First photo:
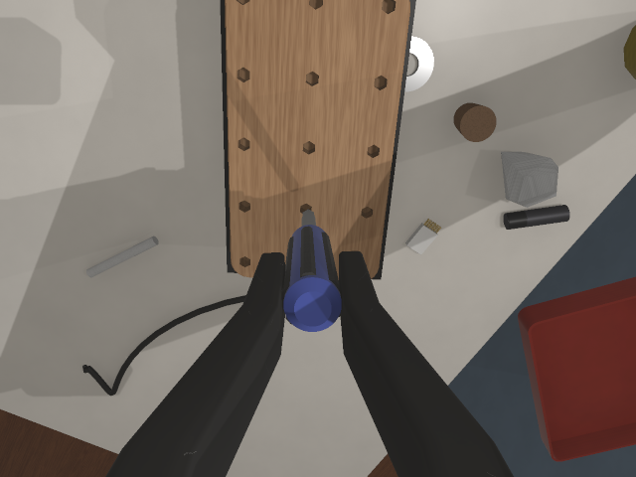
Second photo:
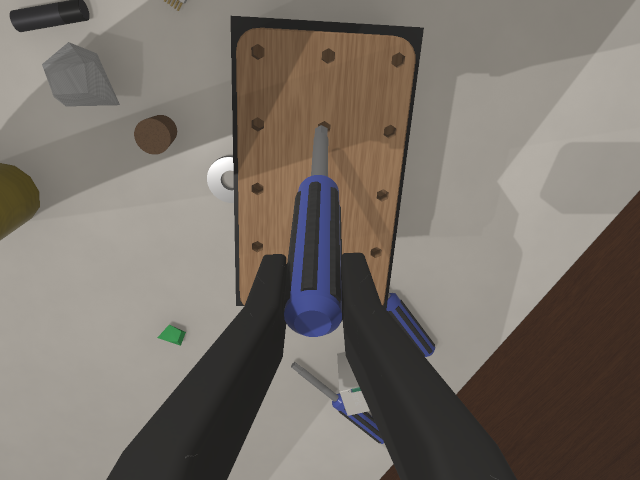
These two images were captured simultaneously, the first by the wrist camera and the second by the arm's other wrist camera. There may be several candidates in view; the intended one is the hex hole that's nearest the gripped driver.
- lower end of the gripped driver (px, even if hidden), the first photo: (308, 215)
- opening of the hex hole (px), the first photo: (305, 209)
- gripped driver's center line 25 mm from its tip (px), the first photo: (308, 224)
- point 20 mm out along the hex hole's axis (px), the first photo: (305, 223)
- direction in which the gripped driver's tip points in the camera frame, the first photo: [-0.03, -0.24, 0.97]
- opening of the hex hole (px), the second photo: (324, 128)
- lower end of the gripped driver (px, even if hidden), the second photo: (321, 131)
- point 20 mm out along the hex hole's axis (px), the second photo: (324, 136)
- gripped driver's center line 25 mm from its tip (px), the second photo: (320, 152)
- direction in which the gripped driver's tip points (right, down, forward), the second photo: [0.02, -0.58, 0.82]
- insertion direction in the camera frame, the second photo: [0.00, -0.41, 0.91]
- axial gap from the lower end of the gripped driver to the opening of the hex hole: 8.8 mm
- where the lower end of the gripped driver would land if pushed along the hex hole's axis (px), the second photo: (321, 127)
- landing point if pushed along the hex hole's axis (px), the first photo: (308, 209)

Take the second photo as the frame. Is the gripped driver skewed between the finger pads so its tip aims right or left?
right

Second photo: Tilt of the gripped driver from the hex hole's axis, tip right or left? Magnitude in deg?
1 degree right

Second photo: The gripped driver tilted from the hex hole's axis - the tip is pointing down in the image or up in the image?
up

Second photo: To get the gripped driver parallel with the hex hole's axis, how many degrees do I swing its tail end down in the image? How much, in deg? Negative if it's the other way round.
-11

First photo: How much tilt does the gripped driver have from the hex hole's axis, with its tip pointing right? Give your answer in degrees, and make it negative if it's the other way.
-1
